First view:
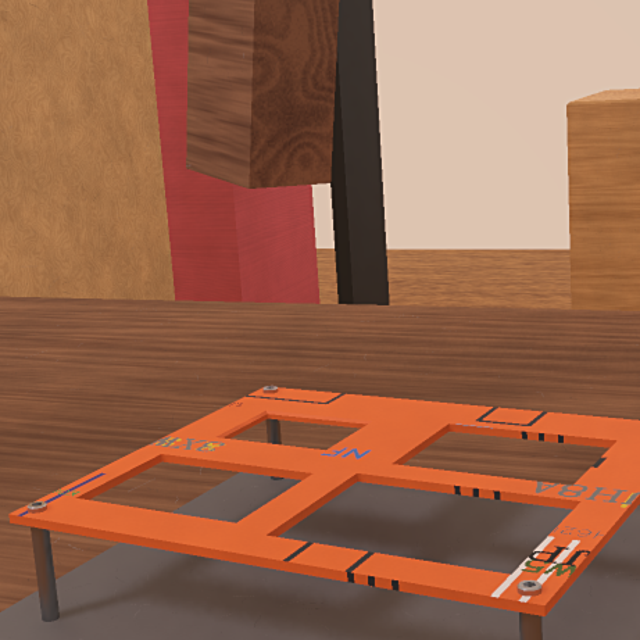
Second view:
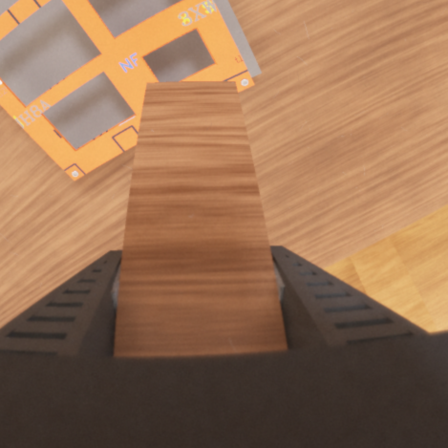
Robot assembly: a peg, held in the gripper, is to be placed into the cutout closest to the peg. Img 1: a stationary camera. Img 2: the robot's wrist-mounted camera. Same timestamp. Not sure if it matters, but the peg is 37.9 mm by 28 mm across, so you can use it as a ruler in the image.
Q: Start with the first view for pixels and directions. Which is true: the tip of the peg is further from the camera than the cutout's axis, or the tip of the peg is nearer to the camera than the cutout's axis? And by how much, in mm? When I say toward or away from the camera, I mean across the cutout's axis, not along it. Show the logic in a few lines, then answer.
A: The first view: tip at (257, 175), cutout at (294, 429)
The second view: tip at (191, 108), cutout at (179, 60)
Let g be the gap along the axis, d the offset away from the first view's camera, and s the offset to the right in the first view
s ≈ -5.7 mm
In the first view it looks 76.8 mm out along the axis: 0.96 g + 0.3 d = 76.8
In the second view it looks -0.4 mm across the axis (right is positive): 0.73 d - 0.68 s = -0.4
Solving: g = 81.8 mm, d = -5.9 mm
Answer: Nearer, 5.9 mm
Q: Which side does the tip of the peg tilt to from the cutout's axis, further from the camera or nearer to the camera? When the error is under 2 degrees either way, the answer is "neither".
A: Further
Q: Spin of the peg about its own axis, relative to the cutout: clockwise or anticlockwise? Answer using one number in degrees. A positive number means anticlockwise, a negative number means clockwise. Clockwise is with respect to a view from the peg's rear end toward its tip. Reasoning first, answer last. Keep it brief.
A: Across its tip, its midline runs from (216, 178) to (296, 173)
Matched to the cutout, that would run from (231, 181) to (281, 170)
So it's rolled about 27° clockwise
Answer: -27
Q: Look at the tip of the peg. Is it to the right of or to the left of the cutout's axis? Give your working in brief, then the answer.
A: Tip at (257, 175), cutout at (294, 429)
Gap along the axis ≈ 82.2 mm
Pushed straight in, it lands at (277, 435)
Its miss has a component of 17.8 px to the left
Scale that way ≈ 3.15 px/mm
Offset = 17.8 / 3.15 = 5.7 mm
Answer: Left
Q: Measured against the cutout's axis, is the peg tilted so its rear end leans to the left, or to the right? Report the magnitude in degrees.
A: Right, 6 degrees
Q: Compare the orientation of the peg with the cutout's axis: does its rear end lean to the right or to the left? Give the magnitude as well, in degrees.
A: Right, 6 degrees
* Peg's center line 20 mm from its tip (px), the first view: (259, 108)
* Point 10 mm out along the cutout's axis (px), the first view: (292, 399)
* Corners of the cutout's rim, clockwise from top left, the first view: (219, 436), (267, 411), (369, 421), (325, 448)
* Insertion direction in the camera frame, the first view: [0.07, 0.97, 0.22]
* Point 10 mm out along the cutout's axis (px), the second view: (181, 66)
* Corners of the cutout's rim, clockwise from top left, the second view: (142, 57), (196, 28), (215, 64), (164, 91)
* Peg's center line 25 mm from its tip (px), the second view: (192, 141)
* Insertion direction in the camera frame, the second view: [-0.17, -0.76, 0.63]
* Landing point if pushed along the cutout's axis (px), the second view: (176, 49)
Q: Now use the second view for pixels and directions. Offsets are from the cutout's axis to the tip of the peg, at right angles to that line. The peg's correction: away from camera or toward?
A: Away from the camera.
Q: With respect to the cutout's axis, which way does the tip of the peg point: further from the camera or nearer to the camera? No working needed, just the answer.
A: Nearer
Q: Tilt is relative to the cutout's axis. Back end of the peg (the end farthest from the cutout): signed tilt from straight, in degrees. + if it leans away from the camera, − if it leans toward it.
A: 2°
